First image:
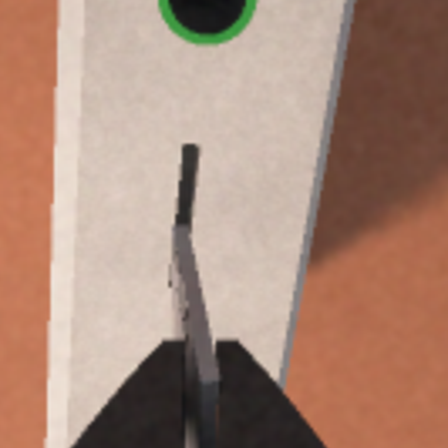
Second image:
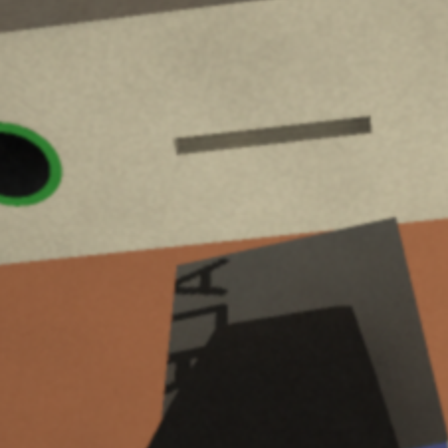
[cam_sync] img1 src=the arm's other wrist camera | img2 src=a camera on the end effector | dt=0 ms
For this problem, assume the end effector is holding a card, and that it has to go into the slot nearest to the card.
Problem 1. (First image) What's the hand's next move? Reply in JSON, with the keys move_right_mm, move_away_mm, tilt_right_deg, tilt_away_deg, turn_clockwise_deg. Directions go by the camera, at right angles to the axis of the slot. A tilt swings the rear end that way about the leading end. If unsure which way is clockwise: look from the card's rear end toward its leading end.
{"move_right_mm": 0.1, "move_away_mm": -2.0, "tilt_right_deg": -7, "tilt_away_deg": -4, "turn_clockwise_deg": 5}
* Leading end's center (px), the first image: (180, 300)
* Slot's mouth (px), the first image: (184, 219)
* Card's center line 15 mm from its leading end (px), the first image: (192, 368)
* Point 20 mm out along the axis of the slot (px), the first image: (181, 285)
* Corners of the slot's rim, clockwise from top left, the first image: (183, 143), (200, 145), (185, 288), (168, 287)
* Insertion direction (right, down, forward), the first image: [0.00, -0.54, 0.84]
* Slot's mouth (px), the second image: (272, 135)
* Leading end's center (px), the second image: (287, 248)
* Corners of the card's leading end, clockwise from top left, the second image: (176, 264), (395, 215), (399, 231), (182, 279)
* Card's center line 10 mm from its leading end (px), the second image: (291, 306)
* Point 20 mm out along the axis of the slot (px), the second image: (268, 245)
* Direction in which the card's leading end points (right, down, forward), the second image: [-0.04, -0.53, 0.85]
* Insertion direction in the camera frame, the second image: [0.00, -0.64, 0.77]
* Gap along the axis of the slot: 2.1 cm
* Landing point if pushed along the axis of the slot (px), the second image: (288, 133)
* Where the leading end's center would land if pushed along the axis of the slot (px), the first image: (183, 230)

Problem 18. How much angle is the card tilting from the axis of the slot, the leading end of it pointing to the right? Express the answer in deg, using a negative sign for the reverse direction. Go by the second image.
-2
